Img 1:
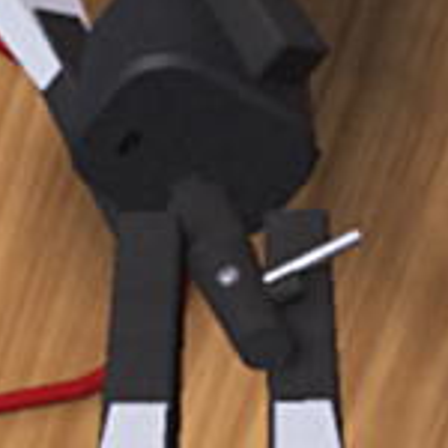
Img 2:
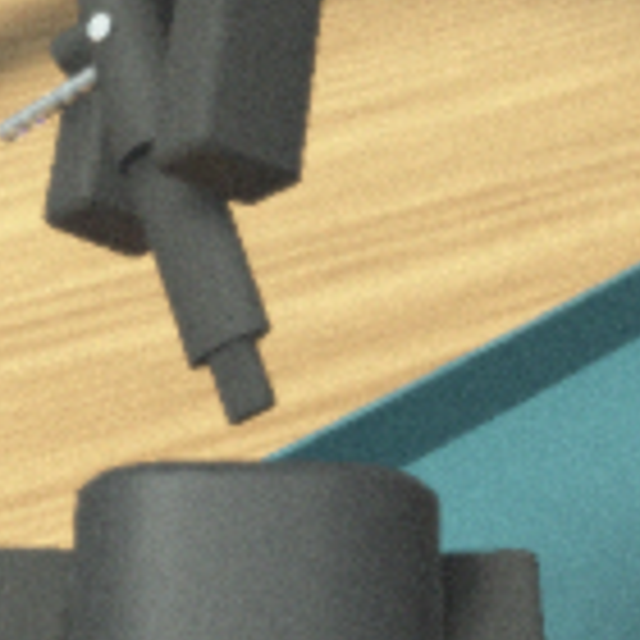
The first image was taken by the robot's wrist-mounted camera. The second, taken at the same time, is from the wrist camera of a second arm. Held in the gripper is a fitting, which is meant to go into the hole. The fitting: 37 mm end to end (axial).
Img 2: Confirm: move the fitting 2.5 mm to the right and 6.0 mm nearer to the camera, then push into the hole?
Not yet. Tilt the fitting's tail end 19° to the right, pivoting on its leading end. Roll it 33° anticlockwise, as seen from its tail end. Then make that move, and slide it straight in.

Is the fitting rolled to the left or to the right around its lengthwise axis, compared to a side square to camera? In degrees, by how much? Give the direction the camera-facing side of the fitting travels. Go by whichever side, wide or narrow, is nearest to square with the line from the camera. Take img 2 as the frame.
Can't tell exactly from this view: somewhere between 43° left and 7° left. I'd look again from closer, or from another side.

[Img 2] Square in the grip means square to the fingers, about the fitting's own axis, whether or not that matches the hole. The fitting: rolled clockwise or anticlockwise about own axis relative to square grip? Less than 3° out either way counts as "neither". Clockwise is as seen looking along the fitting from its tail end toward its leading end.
Anticlockwise
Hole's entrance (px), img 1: (129, 143)
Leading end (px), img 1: (186, 183)
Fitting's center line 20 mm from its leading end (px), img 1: (223, 262)
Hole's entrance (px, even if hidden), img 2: (292, 480)
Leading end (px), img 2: (253, 414)
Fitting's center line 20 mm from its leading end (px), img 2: (162, 143)
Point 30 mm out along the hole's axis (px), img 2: (296, 32)
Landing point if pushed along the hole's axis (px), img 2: (251, 502)
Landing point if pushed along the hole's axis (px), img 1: (187, 152)
